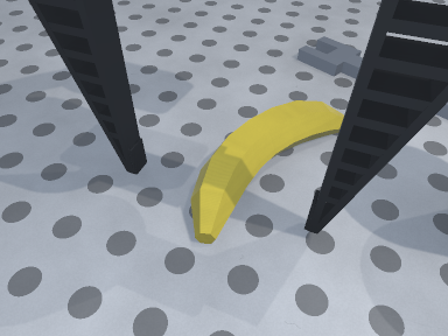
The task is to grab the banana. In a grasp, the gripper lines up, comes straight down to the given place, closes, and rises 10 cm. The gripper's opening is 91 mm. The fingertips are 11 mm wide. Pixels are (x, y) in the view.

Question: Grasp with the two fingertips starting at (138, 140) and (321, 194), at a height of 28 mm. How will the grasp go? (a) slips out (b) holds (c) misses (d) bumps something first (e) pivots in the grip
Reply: c
